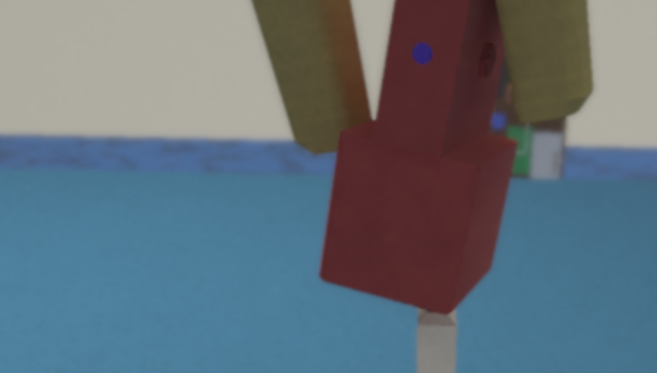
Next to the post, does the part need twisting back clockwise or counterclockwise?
counterclockwise

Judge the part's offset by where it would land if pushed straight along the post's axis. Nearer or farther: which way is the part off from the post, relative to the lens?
Nearer

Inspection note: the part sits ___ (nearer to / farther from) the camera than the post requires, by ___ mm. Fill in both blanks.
Nearer to, 5.4 mm

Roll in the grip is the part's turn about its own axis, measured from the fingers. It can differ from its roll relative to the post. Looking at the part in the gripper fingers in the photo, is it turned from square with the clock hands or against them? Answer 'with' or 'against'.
against

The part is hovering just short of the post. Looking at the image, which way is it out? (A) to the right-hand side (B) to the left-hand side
B

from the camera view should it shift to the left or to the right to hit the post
to the right

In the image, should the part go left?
No

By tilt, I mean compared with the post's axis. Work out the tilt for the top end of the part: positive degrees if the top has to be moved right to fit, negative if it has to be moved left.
-9°

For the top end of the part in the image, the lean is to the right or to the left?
right

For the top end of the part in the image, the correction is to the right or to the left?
left
